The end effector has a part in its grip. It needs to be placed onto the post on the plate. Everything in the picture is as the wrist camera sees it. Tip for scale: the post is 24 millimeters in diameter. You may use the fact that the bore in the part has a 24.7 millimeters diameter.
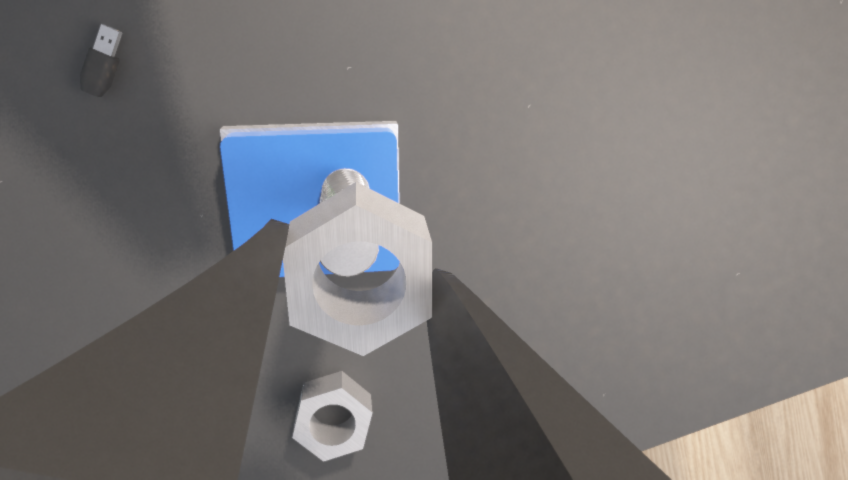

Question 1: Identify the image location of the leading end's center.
(359, 253)
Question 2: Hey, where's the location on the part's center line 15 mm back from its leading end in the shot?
(359, 275)
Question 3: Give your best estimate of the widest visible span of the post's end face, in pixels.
59 px
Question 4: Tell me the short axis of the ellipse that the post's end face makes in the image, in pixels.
54 px
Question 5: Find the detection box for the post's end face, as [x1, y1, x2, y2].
[317, 221, 376, 275]
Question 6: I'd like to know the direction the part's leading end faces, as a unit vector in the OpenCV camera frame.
[-0.10, -0.37, 0.92]
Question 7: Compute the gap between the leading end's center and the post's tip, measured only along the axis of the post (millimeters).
43 mm
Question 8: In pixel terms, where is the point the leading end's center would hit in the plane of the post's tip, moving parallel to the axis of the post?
(355, 208)
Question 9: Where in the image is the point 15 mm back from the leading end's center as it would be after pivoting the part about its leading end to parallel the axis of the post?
(361, 274)
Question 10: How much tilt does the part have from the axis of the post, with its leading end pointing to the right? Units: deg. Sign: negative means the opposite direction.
2
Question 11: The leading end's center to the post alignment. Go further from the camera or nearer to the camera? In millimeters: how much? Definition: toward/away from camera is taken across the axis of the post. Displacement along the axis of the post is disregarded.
further, 16 mm
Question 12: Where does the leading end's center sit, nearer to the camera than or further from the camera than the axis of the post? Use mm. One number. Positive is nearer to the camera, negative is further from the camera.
16
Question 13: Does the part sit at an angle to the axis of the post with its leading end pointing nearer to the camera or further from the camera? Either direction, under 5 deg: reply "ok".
ok
